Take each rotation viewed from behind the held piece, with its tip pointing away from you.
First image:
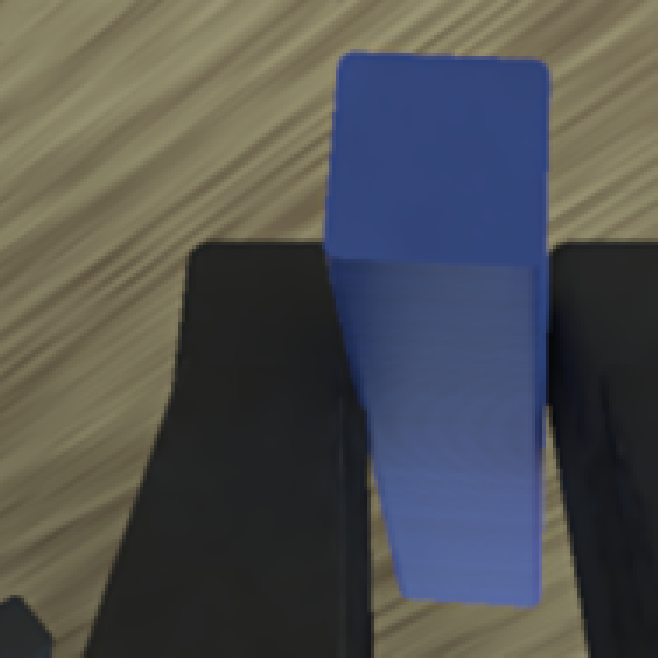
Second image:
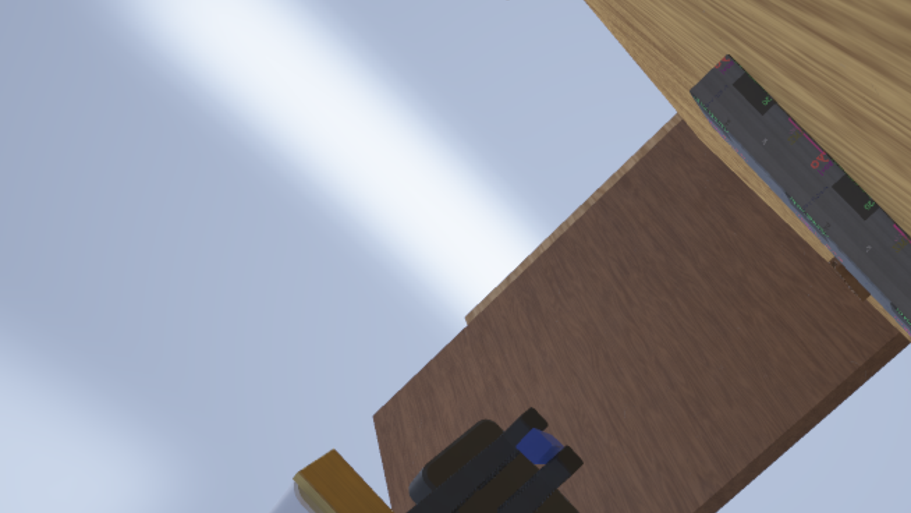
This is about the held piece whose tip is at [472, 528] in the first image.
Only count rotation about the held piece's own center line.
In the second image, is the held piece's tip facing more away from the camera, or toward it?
Toward
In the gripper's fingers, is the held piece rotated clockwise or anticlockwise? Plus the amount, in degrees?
4.5° clockwise
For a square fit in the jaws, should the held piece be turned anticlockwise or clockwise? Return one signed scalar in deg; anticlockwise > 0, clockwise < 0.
4.5
